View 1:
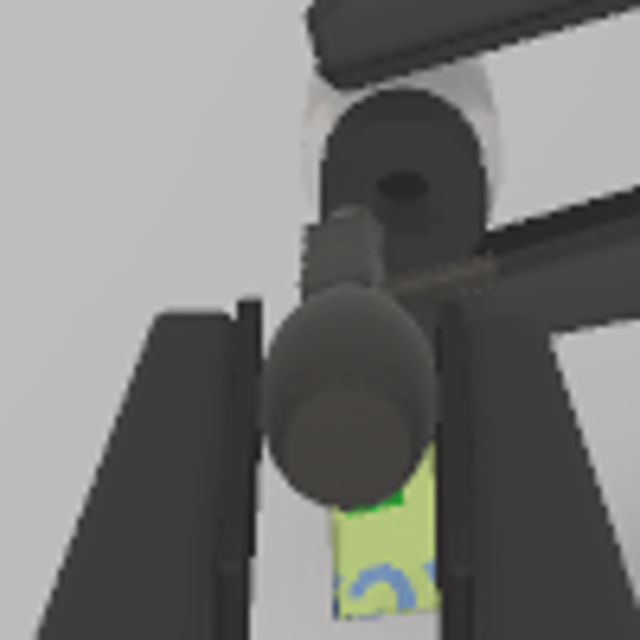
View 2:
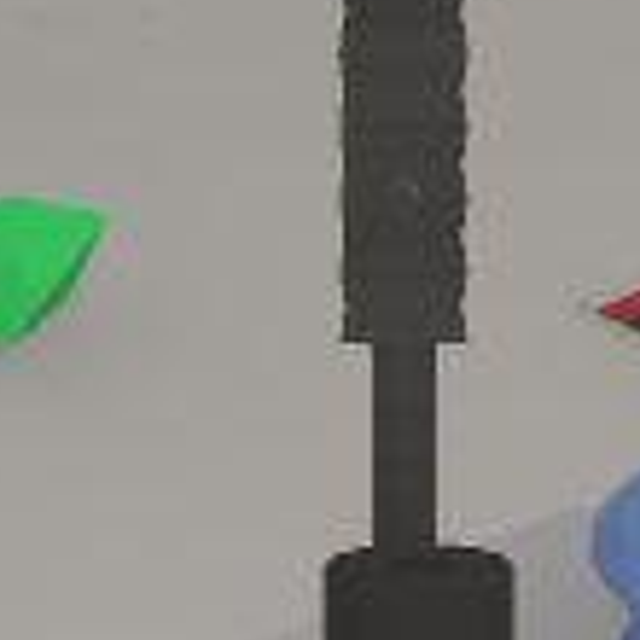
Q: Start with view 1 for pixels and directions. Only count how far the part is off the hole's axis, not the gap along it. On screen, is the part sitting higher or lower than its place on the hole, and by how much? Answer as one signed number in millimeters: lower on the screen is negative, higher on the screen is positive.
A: -2 mm

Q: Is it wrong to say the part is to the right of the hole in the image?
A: Yes
